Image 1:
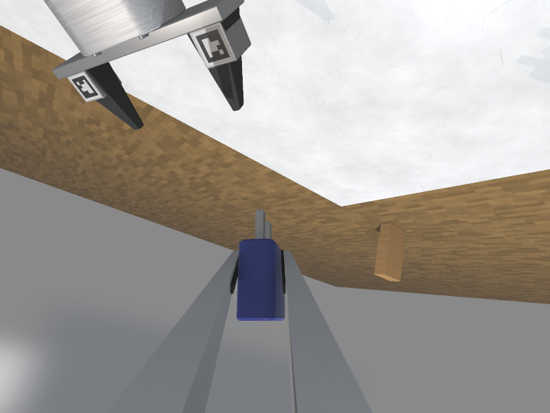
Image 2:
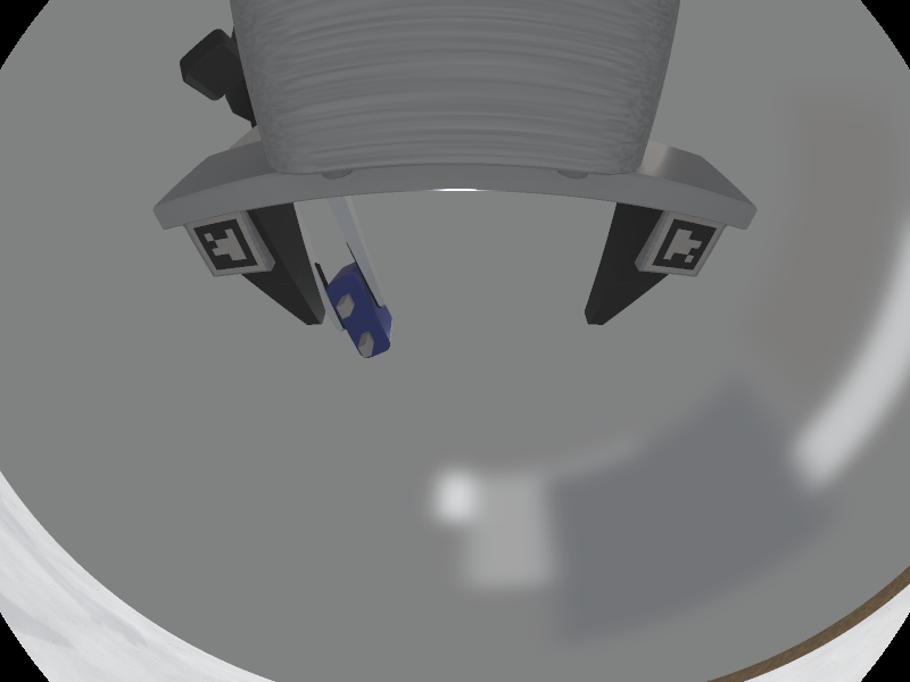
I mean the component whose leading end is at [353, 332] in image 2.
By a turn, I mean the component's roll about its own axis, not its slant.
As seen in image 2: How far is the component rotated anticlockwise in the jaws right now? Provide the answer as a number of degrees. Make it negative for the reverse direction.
-8
